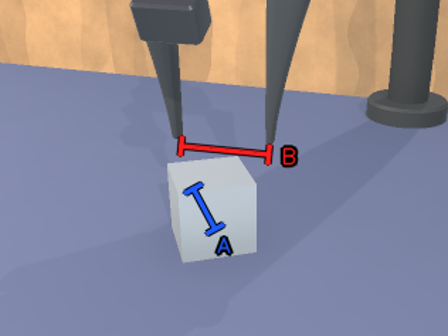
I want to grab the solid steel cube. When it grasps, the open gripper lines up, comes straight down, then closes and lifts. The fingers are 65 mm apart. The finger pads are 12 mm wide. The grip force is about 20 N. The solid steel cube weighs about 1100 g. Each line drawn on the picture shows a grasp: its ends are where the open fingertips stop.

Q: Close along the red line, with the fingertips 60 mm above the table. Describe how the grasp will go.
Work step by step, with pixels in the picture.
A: Open fingertips: [181, 146] and [268, 154]
Way in: clear.
Between the pads: nothing. They close 8 mm short of it.
Answer: The fingers miss it, and close on air.
